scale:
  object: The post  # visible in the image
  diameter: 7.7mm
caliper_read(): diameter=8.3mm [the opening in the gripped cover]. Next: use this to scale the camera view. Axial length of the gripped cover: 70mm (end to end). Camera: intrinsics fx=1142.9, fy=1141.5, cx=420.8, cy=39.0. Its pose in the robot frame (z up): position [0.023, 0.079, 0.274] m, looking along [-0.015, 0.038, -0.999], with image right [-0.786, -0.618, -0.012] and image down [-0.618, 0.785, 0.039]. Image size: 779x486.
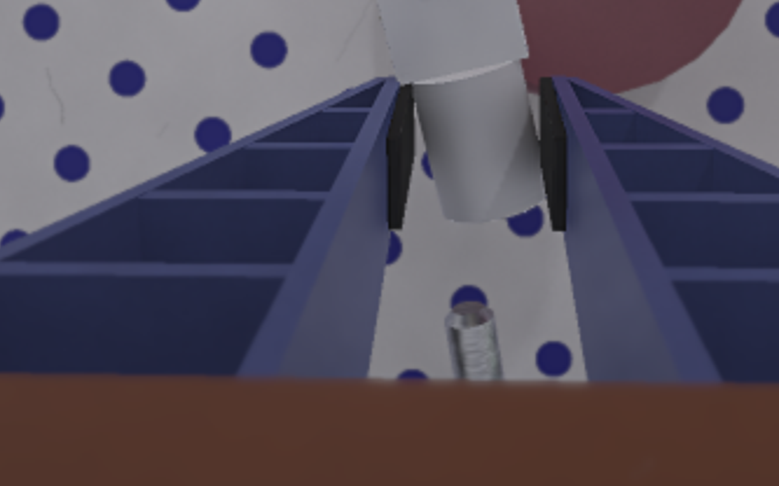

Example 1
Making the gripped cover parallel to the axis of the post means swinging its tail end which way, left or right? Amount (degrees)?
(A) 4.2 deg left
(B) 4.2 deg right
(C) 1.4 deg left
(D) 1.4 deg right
B

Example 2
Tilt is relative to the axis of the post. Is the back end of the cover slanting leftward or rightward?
It slants leftward.

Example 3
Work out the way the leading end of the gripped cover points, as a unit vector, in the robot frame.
[-0.78, 0.61, -0.13]

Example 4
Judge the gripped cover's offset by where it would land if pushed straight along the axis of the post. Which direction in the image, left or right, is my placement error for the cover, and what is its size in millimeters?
Right, 6.9 mm

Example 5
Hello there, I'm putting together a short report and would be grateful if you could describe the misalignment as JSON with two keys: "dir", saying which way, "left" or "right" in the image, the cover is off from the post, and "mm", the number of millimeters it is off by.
{"dir": "right", "mm": 6.9}

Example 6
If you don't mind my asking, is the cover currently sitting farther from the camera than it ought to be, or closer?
farther

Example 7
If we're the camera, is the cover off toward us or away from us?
away from us
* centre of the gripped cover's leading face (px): (496, 202)
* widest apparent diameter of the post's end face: 31 px
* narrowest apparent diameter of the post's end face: 13 px
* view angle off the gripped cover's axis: 71.9 deg
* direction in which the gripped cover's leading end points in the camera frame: [0.23, 0.96, 0.16]
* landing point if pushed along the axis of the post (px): (510, 294)
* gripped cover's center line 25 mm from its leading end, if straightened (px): (470, 42)
